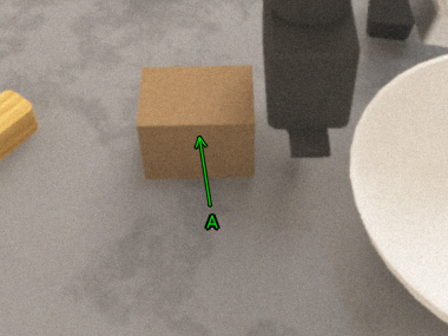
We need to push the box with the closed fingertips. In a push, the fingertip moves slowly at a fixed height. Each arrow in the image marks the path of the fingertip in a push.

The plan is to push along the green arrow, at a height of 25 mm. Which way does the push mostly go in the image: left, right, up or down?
up

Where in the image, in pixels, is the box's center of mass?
[198, 122]

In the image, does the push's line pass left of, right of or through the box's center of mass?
Through it

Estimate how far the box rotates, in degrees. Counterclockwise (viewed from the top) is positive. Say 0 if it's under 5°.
0
